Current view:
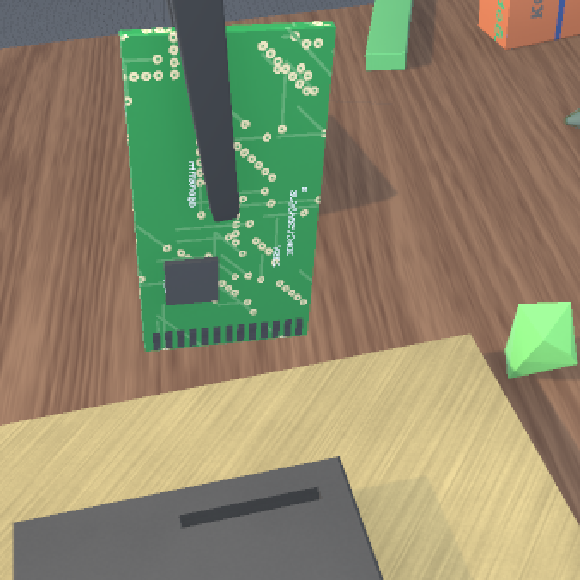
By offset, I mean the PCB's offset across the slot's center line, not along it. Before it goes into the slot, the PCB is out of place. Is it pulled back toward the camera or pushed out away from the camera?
Pulled back

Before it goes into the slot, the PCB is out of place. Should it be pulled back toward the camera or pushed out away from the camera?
Pushed out

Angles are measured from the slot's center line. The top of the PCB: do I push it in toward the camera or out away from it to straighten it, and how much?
Out away from the camera, 4 degrees

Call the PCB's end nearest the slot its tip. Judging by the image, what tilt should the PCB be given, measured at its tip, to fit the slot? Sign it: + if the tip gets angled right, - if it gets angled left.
7°

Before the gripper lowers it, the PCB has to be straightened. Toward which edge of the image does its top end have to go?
Left
